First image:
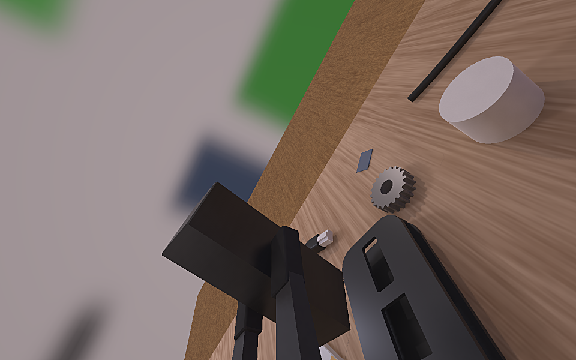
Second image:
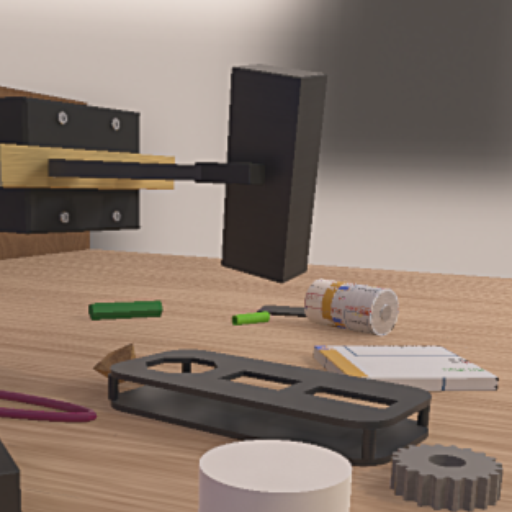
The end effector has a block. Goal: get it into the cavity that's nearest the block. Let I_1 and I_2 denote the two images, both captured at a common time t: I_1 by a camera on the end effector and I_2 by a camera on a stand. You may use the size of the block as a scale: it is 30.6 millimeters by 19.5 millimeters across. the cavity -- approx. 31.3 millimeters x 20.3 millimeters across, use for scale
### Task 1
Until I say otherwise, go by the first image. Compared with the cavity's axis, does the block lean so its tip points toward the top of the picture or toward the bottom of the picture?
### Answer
Down
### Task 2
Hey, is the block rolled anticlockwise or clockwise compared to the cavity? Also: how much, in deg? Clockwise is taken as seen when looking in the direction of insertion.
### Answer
0.7° anticlockwise
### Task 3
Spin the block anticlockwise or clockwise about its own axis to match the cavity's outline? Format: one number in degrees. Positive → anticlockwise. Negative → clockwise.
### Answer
-0.7
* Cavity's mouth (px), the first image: (403,328)
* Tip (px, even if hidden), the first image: (331,307)
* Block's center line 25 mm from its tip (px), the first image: (292,281)
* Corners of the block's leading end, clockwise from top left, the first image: (317,290), (342,273), (350,329), (319,347)
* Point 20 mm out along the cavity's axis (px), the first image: (375,320)
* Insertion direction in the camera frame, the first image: [0.86, 0.40, 0.31]
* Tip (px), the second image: (263,269)
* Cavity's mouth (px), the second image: (260,379)
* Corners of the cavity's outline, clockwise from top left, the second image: (217,378), (243,370), (303,381), (278,390)
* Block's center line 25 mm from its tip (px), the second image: (268,211)
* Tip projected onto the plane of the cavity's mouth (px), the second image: (259,379)
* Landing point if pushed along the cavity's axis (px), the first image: (403,328)
